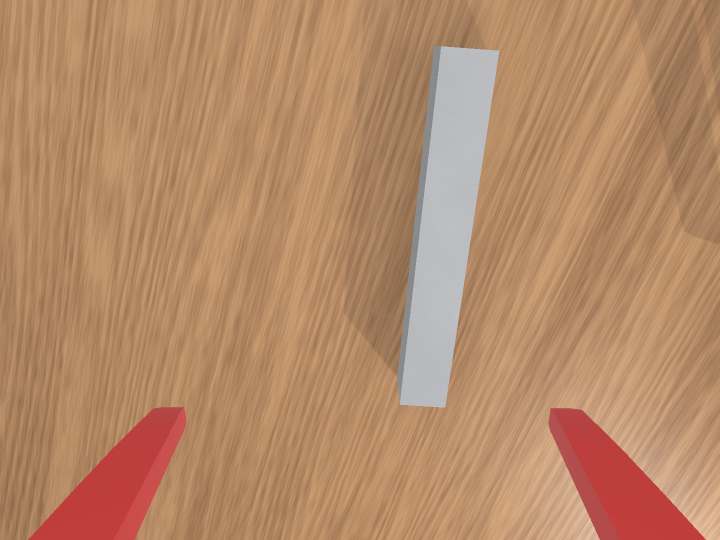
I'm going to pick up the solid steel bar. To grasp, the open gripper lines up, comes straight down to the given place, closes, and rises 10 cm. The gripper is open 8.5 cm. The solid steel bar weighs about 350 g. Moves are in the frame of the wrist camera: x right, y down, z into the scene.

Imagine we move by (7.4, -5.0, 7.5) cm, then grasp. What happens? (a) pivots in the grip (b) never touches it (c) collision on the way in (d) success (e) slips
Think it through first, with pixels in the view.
Open fingertips: (450, 226) and (683, 226)
Their height above the table: 0.6 cm
Way in: a finger hits the solid steel bar at (455, 244).
Answer: c
